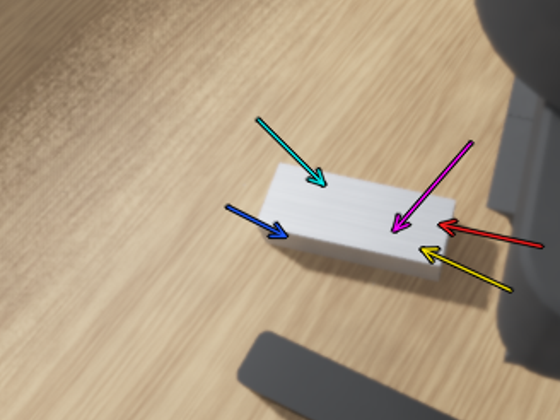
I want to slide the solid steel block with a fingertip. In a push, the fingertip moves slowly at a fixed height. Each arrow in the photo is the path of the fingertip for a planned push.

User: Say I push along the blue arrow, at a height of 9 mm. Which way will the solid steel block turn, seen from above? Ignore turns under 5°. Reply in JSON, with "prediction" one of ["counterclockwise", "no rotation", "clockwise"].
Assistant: {"prediction": "counterclockwise"}
